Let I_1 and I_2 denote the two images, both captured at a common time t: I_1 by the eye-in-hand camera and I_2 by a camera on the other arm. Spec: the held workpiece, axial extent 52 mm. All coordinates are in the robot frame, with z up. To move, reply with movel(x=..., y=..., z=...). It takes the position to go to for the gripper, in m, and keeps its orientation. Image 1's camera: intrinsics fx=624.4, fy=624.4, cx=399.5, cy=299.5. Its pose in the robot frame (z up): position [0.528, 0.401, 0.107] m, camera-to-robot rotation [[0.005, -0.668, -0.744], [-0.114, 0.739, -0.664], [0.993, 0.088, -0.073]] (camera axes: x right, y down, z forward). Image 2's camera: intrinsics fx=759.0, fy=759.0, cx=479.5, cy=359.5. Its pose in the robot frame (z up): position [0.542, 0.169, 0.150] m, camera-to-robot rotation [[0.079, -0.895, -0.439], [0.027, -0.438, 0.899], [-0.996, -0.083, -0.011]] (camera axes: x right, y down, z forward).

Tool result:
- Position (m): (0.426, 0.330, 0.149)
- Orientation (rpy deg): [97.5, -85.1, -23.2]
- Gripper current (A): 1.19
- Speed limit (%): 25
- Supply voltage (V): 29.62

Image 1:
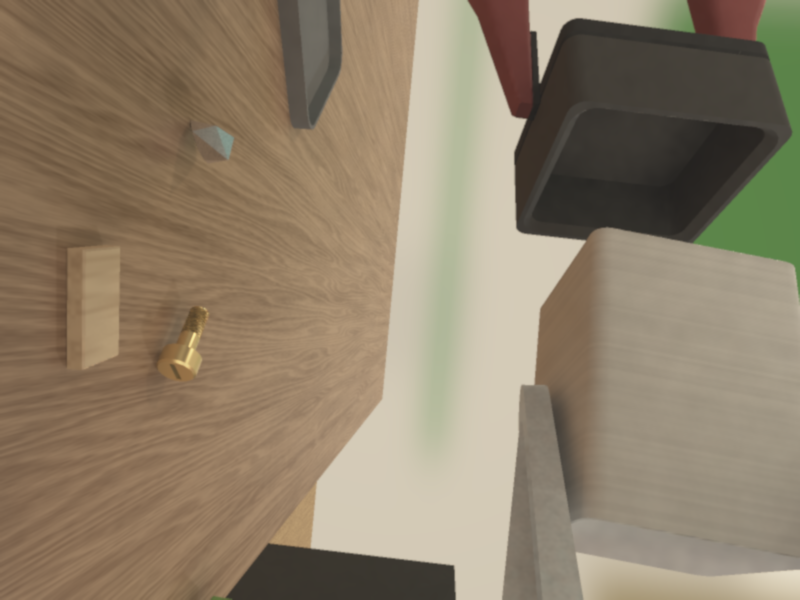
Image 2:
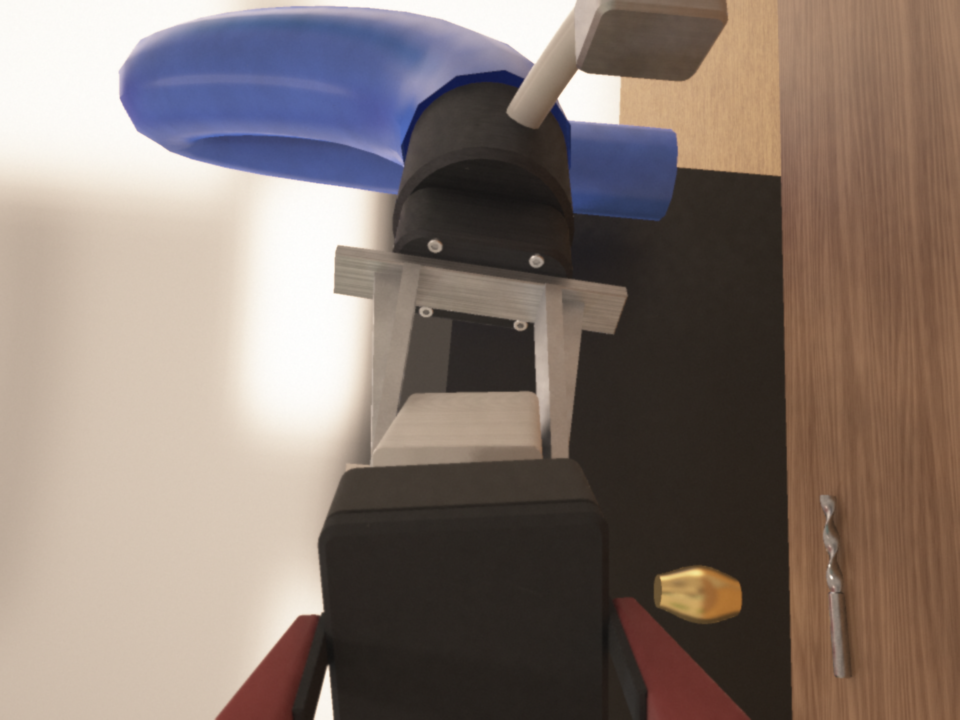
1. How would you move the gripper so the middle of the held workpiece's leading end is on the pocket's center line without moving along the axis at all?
movel(x=0.428, y=0.331, z=0.148)
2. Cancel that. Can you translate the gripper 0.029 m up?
movel(x=0.426, y=0.330, z=0.178)
